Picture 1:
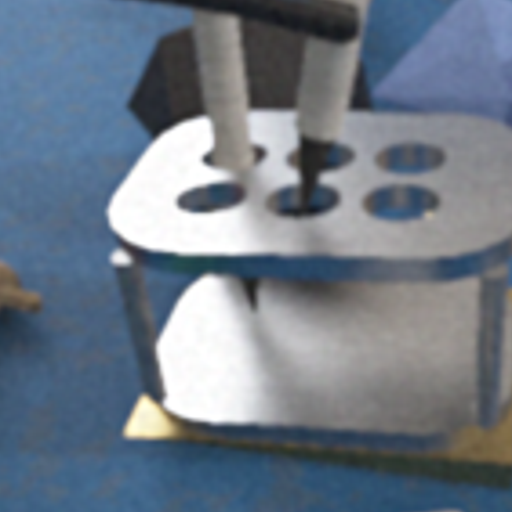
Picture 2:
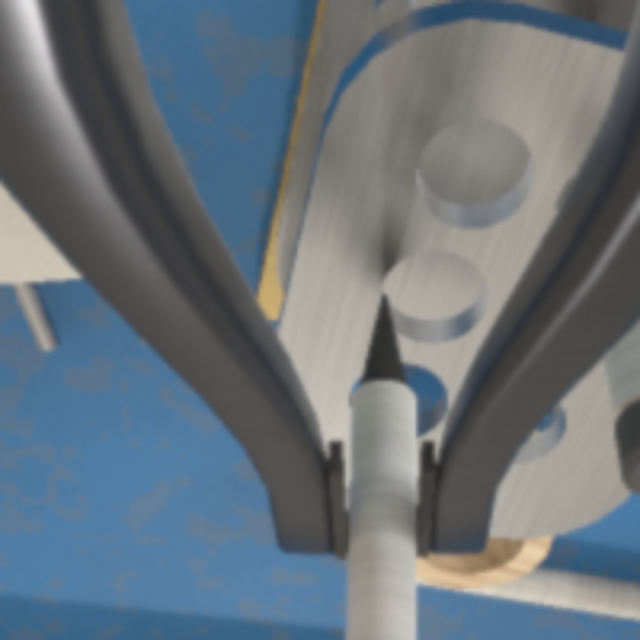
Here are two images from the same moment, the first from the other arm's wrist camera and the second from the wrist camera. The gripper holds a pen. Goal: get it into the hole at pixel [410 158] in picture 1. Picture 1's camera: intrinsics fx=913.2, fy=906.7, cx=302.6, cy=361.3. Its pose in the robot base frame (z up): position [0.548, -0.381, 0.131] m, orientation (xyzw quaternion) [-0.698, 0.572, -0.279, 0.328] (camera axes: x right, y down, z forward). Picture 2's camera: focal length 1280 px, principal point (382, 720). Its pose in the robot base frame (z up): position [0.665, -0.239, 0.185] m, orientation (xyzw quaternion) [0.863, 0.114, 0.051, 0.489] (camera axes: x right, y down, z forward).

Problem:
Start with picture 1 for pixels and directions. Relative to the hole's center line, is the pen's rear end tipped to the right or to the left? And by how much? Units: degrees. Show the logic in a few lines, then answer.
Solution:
Leading end at (302, 216)
20 mm back along its center line: (321, 112)
If it were straight, that would be at (292, 111)
The difference has a component of 27.9 px to the right
At about 5.93 px/mm, that's 27.9 / 5.93 = 4.7 mm
Its rear end leans asin(4.7 / 20) = 14° that way, so its leading end points to the left
So: Right, 14°
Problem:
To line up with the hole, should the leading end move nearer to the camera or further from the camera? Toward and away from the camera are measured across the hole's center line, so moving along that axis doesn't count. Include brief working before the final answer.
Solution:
Picture 1: leading end at (302, 216), hole at (410, 158)
Picture 2: leading end at (384, 296), hole at (517, 426)
Let g be the gap along the axis, d the offset away from picture 1's camera, and s the offset to the right in picture 1
s ≈ -21.0 mm
In picture 1 it looks -9.7 mm out along the axis: 0.9 g + 0.43 d + 0.03 s = -9.7
In picture 2 it looks -16.1 mm across the axis (right is positive): 0.97 d - 0.24 s = -16.1
Solving: g = 0.3 mm, d = -21.8 mm
So: Further
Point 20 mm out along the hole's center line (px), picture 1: (409, 59)
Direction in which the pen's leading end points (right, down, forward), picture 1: [-0.16, 0.78, 0.60]
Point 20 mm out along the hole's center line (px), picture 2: (526, 522)
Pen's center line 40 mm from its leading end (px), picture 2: (381, 555)
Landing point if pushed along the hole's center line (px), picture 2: (384, 295)
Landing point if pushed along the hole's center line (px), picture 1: (302, 217)
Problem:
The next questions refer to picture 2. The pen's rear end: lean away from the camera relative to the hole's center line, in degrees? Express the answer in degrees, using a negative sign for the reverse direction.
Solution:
14
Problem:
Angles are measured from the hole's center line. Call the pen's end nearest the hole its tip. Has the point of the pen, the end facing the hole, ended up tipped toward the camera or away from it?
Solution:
Toward the camera
